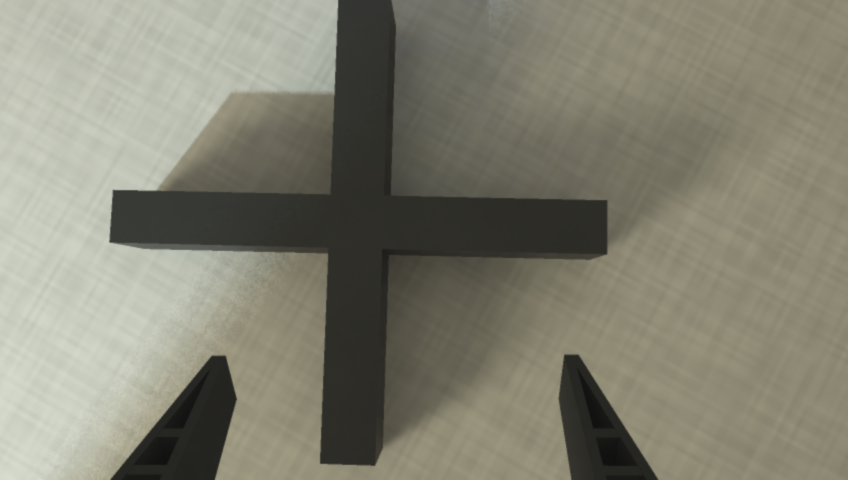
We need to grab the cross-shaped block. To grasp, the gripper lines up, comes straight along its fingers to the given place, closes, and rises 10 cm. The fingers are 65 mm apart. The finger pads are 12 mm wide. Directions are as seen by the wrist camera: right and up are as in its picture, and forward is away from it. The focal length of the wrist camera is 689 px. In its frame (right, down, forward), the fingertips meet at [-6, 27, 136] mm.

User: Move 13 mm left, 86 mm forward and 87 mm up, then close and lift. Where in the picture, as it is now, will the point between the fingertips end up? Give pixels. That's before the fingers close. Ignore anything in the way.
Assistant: [365, 53]

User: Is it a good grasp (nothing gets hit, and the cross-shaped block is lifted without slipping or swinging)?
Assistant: Yes

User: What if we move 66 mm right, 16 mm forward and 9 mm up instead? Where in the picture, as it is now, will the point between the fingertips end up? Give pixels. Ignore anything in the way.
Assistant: [696, 320]

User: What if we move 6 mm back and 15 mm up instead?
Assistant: [393, 302]
